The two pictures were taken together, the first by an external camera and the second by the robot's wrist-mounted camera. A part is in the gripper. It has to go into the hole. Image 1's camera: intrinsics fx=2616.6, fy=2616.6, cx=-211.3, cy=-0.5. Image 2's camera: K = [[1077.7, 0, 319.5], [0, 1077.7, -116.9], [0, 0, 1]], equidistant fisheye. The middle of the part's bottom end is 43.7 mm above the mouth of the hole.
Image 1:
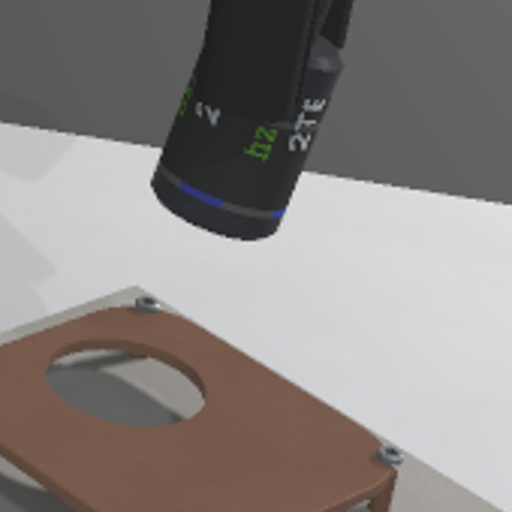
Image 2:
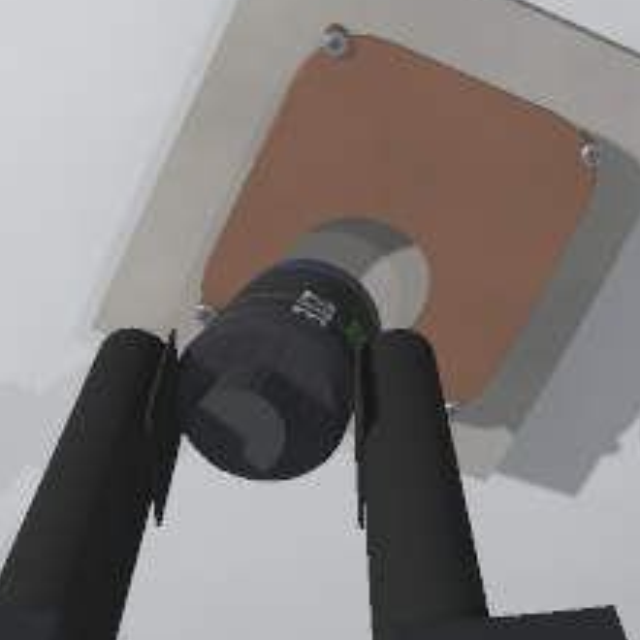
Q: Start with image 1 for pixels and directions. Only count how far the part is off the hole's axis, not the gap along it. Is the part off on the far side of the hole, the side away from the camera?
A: Yes
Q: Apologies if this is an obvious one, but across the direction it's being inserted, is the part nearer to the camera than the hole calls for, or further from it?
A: further
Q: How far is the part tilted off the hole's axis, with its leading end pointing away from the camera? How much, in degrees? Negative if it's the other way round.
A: -8
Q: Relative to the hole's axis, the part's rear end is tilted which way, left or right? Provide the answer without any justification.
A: right
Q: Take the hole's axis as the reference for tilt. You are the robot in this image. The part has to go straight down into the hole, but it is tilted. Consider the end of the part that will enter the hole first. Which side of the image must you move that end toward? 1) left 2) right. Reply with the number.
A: 2
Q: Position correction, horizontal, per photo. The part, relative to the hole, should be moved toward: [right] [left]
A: Left
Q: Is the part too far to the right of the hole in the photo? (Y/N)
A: Y
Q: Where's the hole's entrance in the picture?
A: (125, 381)
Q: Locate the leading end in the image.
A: (210, 212)
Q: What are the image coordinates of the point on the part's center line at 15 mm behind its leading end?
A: (233, 154)
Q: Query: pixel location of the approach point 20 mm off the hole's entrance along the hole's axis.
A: (138, 307)
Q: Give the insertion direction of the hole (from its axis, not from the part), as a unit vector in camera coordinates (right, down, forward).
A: [-0.10, 0.91, 0.40]
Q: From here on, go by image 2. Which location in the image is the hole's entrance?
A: (353, 288)
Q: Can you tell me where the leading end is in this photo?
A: (309, 327)
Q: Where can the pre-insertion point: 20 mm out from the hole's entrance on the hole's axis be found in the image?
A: (355, 322)
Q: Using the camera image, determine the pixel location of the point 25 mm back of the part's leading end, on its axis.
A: (283, 366)
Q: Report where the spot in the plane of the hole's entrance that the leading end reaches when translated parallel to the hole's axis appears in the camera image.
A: (311, 250)
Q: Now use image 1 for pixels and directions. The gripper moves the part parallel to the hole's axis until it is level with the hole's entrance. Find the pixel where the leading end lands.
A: (180, 375)
